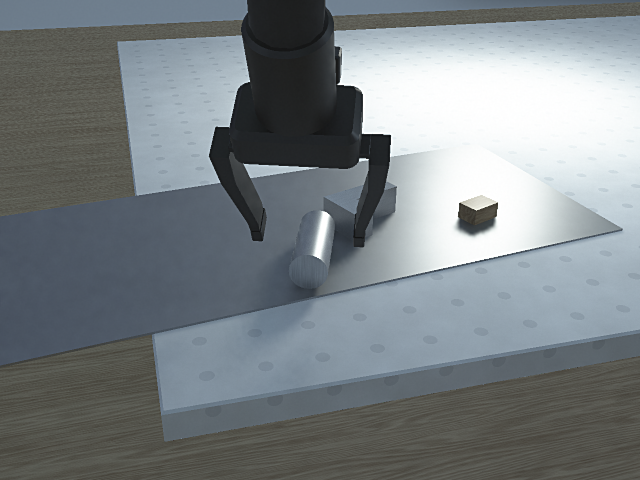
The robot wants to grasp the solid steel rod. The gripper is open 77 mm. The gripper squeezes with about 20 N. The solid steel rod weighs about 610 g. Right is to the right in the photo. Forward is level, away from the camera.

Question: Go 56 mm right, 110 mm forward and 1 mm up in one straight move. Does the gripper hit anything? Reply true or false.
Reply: false
